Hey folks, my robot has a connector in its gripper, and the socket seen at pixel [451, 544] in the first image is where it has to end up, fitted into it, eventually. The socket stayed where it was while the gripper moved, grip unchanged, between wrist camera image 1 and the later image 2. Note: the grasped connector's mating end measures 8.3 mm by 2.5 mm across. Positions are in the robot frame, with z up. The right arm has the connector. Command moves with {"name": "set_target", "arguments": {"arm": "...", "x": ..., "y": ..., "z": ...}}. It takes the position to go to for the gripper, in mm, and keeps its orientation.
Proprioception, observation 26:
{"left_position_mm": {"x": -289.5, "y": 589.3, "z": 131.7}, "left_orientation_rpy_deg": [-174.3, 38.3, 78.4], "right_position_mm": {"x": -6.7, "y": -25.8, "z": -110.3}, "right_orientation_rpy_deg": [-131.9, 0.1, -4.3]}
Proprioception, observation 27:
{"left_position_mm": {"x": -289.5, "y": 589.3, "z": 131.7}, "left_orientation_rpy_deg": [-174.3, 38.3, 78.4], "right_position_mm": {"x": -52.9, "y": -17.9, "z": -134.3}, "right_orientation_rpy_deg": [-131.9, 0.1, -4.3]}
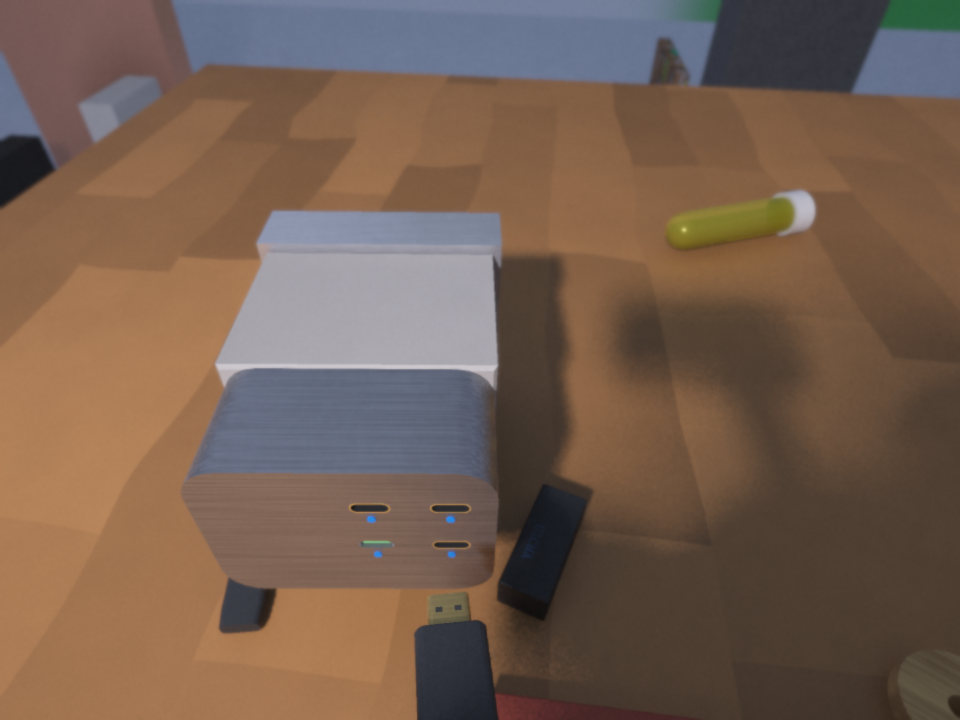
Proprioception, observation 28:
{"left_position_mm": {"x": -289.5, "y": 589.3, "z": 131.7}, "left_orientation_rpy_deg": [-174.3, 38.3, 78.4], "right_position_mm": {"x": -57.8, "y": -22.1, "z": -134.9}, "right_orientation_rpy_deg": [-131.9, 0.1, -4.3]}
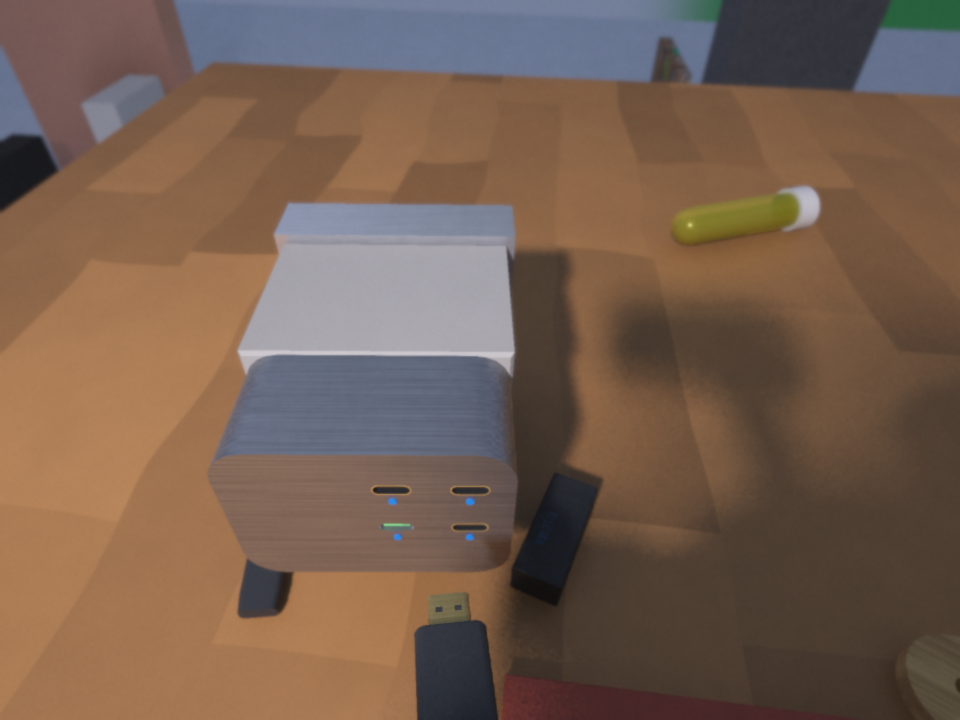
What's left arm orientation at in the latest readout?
[-174.3, 38.3, 78.4]

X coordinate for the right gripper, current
-57.8 mm

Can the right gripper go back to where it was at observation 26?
{"name": "set_target", "arguments": {"arm": "right", "x": -6.7, "y": -25.8, "z": -110.3}}
